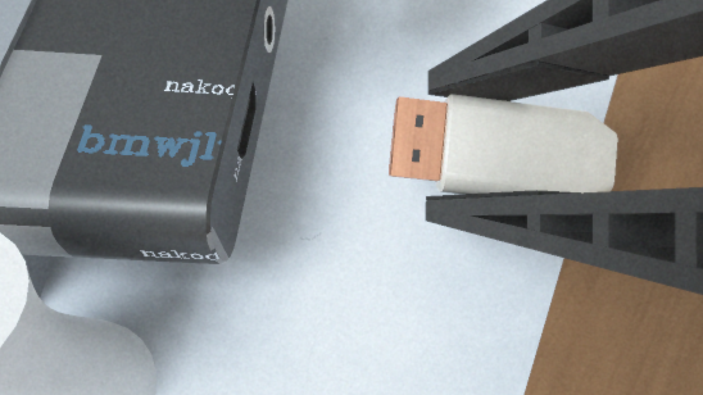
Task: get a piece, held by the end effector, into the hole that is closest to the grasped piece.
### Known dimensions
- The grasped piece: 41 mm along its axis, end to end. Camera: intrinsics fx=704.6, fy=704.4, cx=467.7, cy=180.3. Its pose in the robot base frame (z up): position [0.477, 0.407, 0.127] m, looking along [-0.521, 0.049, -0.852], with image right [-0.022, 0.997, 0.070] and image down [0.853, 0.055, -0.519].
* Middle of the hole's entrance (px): (248, 122)
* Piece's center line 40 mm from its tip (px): (604, 161)
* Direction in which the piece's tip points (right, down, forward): [-0.98, -0.10, -0.18]
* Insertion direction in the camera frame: [-1.00, -0.06, -0.05]
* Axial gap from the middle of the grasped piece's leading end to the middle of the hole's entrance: 25.4 mm
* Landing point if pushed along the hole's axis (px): (248, 128)
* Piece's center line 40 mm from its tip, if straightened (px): (614, 150)

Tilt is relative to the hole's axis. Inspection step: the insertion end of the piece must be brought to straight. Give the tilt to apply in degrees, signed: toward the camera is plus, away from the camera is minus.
-8°

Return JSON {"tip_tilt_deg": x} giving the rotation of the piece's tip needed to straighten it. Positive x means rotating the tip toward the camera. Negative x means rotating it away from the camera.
{"tip_tilt_deg": -8}

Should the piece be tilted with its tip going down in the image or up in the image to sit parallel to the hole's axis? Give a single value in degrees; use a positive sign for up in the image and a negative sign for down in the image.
-3

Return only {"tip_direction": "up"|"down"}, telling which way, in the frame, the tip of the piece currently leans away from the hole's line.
{"tip_direction": "up"}

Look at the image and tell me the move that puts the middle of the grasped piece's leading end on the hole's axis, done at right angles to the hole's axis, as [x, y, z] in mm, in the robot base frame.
[-0.6, 0.0, 0.9]

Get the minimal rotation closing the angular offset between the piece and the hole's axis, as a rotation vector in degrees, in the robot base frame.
[8, 0, -2]

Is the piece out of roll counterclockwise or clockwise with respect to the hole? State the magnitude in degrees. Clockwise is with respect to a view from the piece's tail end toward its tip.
Counterclockwise, 28°
